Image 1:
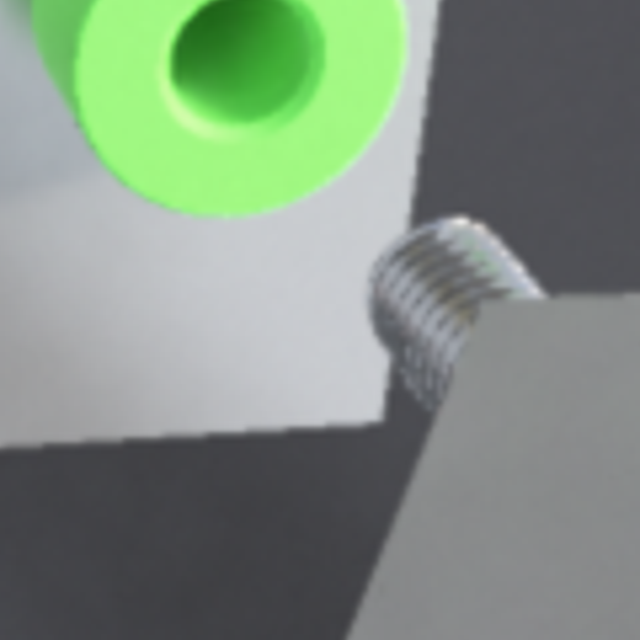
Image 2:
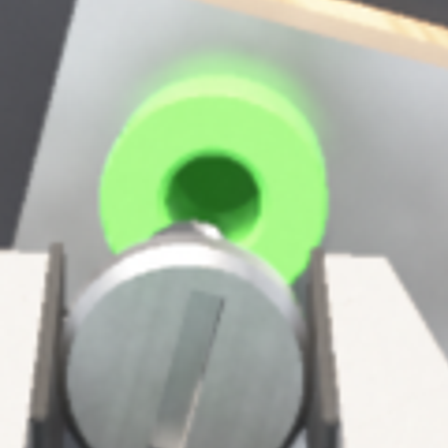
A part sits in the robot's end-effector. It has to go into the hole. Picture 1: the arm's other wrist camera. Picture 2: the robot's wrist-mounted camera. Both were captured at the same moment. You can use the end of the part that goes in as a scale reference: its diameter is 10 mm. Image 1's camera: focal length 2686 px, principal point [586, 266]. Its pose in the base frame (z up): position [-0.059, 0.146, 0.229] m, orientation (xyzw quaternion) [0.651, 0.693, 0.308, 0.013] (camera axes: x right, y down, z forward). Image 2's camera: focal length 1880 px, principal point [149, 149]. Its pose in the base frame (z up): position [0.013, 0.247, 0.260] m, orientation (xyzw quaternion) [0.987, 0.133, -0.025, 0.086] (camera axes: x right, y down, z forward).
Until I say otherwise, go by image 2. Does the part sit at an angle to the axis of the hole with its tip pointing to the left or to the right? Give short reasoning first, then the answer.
Tip at [186, 271]
30 mm back along its center line: [185, 347]
If it were straight, that would be at [165, 360]
The difference has a component of 19.9 px to the right
At about 12.94 px/mm, that's 19.9 / 12.94 = 1.5 mm
Its tail end leans asin(1.5 / 30) = 3° that way, so its tip points to the left
Answer: left
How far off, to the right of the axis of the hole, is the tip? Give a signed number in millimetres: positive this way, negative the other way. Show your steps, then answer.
Tip at [186, 271], hole at [213, 203]
Gap along the axis ≈ 39.2 mm
Pushed straight in, it lands at [204, 193]
Its miss has a component of 8.6 px to the left
Scale that way ≈ 8.81 px/mm
Offset = 8.6 / 8.81 = 1.0 mm
Answer: -1.0
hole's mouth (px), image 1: [243, 63]
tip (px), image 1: [434, 284]
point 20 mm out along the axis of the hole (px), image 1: [325, 175]
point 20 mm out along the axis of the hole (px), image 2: [205, 240]
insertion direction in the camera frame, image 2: [0.07, -0.16, 0.98]
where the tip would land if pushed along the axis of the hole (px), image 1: [256, 47]
